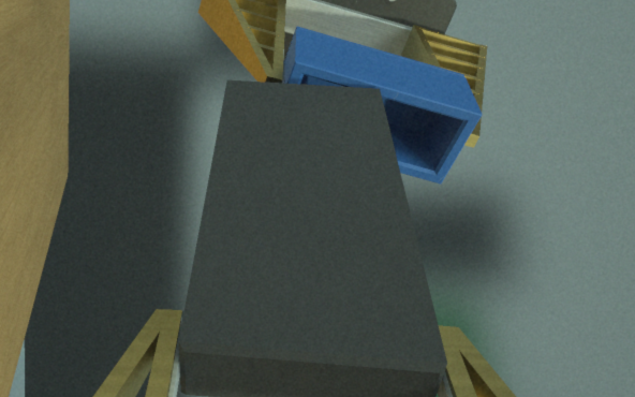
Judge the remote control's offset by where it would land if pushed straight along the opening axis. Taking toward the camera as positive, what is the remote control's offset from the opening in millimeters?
10 mm
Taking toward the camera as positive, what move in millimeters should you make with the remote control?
-10 mm
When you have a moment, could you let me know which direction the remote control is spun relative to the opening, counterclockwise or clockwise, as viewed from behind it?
Counterclockwise
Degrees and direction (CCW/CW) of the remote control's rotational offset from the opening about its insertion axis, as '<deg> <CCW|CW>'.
14 CCW
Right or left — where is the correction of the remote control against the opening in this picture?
Right
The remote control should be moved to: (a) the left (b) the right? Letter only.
b
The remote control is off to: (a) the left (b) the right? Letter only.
a
